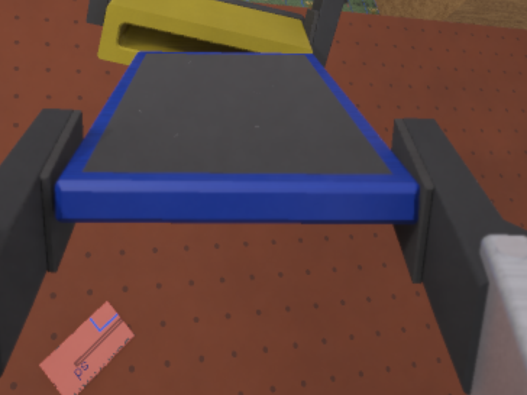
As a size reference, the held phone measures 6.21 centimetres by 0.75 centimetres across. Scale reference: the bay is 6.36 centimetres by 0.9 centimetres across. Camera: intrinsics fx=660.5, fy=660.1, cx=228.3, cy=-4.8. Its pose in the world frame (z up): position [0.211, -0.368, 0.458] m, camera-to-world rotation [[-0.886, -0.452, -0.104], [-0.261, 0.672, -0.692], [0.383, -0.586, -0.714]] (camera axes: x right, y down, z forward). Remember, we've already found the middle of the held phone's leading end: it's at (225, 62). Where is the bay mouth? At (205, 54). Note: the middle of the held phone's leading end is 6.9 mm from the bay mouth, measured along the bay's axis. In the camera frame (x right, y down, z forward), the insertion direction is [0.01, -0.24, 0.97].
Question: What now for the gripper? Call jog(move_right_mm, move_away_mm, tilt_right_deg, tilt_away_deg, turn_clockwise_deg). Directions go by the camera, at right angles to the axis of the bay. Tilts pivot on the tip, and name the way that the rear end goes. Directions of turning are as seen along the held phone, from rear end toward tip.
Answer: jog(-7.5, 0.0, -1, 8, 12)
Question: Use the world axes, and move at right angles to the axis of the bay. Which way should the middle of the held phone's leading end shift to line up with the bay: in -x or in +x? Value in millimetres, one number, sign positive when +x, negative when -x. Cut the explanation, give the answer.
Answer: +6.9
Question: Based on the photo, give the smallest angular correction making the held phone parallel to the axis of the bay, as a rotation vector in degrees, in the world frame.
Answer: [-8, -1, 2]
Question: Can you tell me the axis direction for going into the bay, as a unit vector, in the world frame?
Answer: [0.00, -0.83, -0.55]
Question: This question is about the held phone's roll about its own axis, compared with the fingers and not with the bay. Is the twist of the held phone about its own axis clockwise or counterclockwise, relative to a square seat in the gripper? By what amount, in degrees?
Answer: 0 degrees
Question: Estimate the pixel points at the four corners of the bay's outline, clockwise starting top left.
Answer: (121, 23), (293, 61), (287, 84), (116, 46)
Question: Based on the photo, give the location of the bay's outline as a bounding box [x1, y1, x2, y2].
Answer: [116, 23, 293, 84]
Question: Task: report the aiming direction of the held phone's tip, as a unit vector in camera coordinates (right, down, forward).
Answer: [-0.02, -0.10, 0.99]
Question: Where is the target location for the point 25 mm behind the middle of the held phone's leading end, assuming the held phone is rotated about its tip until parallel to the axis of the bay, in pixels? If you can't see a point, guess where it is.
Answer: (224, 88)
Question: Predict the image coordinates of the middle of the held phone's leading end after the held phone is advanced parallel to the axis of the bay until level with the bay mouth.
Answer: (225, 55)
